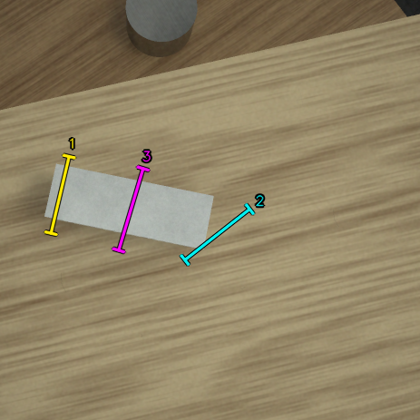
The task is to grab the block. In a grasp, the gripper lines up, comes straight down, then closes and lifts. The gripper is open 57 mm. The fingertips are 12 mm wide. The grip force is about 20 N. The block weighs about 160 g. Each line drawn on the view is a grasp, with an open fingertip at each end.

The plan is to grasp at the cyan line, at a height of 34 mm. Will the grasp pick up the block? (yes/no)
no
